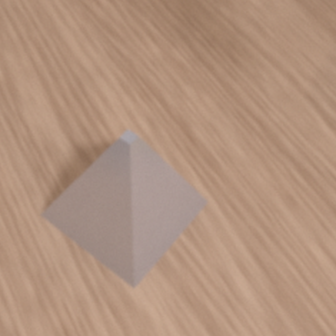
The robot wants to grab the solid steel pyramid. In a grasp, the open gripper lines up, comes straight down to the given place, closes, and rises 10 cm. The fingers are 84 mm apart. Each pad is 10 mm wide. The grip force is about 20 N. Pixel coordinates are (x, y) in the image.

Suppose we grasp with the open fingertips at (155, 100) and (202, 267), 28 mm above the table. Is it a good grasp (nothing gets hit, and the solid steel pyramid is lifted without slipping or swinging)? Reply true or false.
false
